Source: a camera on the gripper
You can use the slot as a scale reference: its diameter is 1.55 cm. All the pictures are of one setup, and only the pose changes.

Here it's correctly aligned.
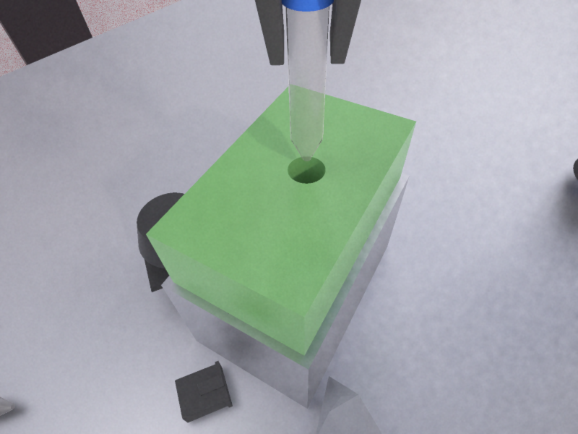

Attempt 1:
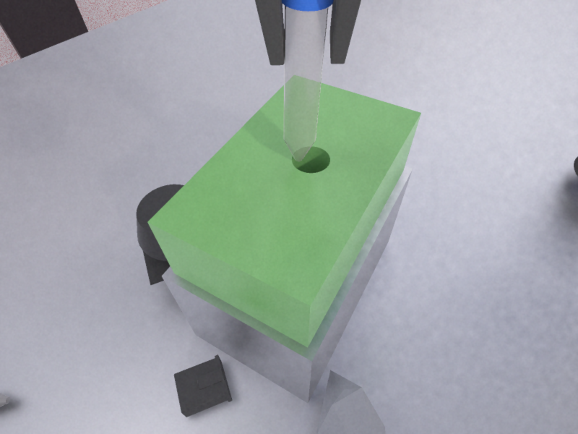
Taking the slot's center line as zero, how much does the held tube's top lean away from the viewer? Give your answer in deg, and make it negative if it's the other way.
0
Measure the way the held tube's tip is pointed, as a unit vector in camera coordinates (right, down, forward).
[-0.02, 0.61, 0.79]
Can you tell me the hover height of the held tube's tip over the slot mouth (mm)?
2.1

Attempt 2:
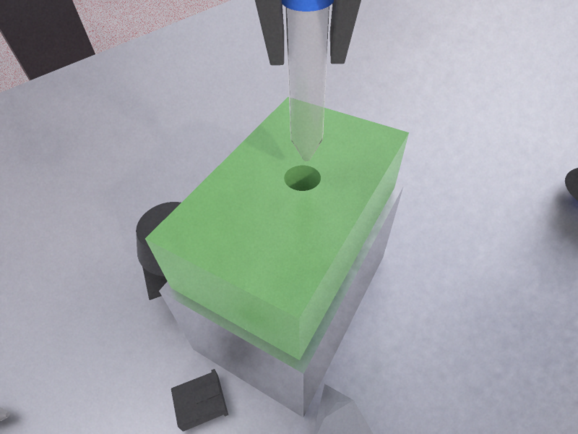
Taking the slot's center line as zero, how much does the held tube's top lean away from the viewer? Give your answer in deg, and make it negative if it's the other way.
-2
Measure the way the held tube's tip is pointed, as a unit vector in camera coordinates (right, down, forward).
[0.04, 0.61, 0.79]
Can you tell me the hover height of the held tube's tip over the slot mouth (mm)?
11.3

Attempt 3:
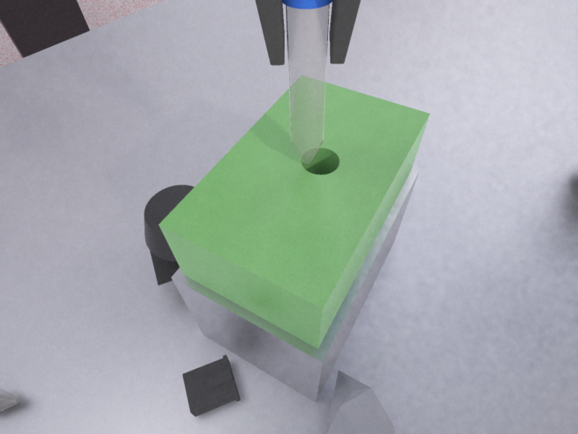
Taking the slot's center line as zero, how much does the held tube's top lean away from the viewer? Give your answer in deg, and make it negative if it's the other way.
2
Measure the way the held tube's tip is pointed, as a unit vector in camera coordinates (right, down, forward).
[0.04, 0.64, 0.77]
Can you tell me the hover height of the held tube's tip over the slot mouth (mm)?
2.7

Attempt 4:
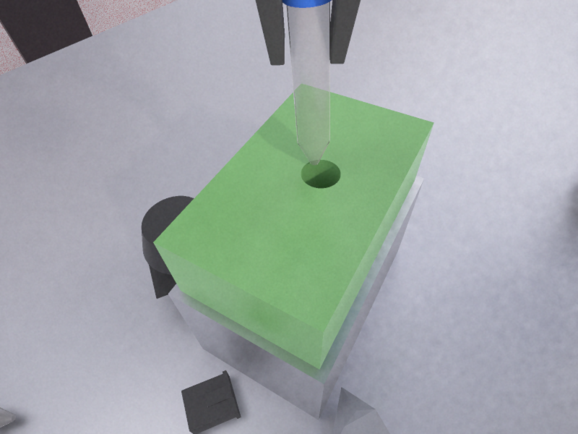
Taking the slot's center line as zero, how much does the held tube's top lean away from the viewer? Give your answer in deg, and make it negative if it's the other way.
4
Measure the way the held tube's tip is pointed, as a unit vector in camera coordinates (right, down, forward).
[0.08, 0.66, 0.75]
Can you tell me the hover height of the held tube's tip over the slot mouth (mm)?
2.4

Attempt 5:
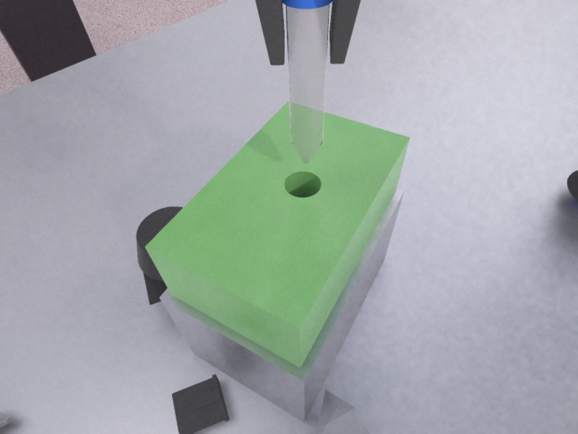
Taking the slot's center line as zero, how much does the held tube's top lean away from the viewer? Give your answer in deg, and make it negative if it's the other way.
0
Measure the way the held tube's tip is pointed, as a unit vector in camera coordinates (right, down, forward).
[0.04, 0.64, 0.77]
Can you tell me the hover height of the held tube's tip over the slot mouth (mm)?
12.5

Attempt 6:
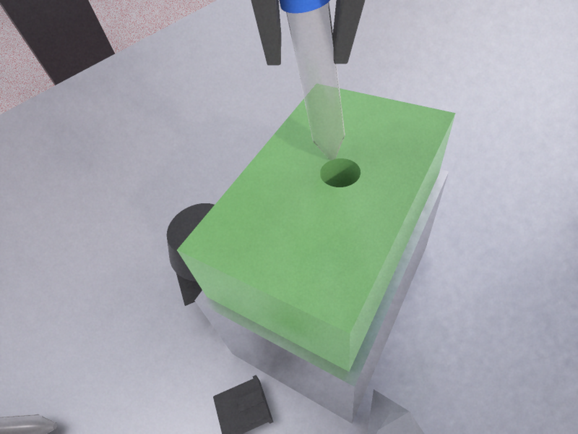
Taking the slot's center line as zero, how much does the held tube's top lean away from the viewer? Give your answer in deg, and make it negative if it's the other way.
0
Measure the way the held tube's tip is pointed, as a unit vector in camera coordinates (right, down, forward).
[0.21, 0.60, 0.77]
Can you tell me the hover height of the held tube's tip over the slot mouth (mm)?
1.5

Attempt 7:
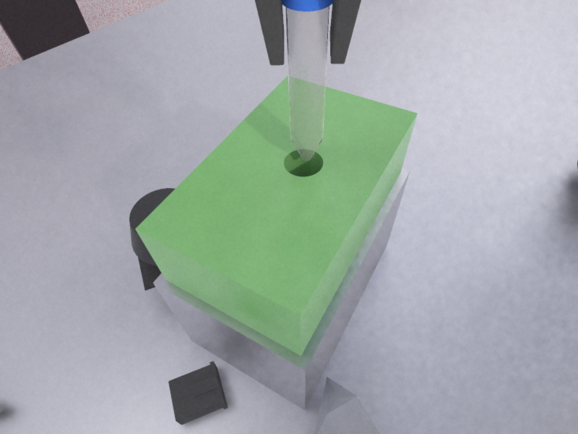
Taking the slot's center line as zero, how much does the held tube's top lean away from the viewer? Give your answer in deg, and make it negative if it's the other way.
0
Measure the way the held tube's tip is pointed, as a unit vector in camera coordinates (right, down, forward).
[0.04, 0.61, 0.79]
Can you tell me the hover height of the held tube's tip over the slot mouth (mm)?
0.2
